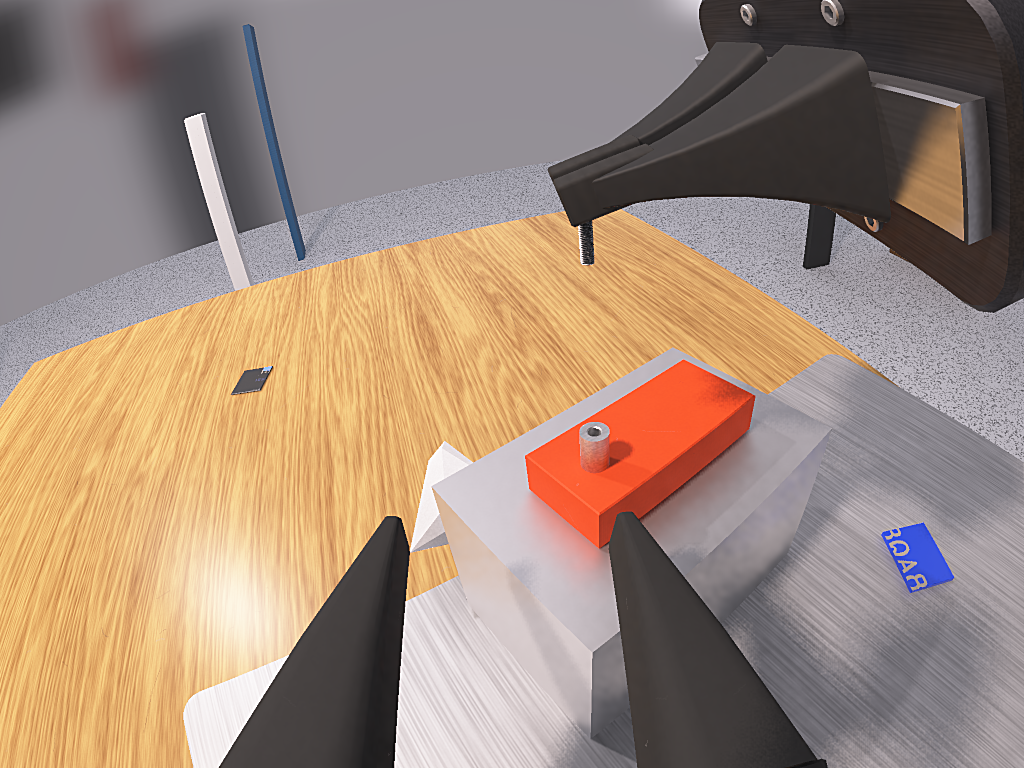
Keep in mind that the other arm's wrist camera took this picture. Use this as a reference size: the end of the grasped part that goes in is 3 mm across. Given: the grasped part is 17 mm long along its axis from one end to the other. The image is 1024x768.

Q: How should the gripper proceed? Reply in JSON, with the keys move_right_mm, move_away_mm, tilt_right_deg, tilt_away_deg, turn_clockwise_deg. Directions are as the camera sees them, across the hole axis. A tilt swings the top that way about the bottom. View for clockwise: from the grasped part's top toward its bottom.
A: {"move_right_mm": 0.1, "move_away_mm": 0.0, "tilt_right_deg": 0, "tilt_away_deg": 0, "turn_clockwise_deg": 0}
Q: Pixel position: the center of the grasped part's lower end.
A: [587, 263]
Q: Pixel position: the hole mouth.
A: [594, 431]
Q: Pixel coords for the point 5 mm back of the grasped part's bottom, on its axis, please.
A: [586, 240]
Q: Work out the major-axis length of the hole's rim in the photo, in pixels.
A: 13
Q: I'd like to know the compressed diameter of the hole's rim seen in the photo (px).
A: 9
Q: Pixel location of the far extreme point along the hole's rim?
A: [594, 427]
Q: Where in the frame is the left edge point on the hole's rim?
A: [587, 431]
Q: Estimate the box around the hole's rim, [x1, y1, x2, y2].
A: [587, 427, 601, 435]
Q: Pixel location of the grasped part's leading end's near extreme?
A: [587, 265]
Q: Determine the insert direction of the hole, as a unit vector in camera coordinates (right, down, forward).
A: [0.11, 0.82, 0.57]
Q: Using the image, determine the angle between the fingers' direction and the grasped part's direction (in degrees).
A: 72
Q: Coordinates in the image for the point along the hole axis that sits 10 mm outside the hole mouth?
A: [593, 399]
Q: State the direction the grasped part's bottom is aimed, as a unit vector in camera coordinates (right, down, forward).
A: [0.11, 0.82, 0.57]
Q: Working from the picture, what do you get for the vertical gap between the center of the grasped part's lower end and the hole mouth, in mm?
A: 44.6
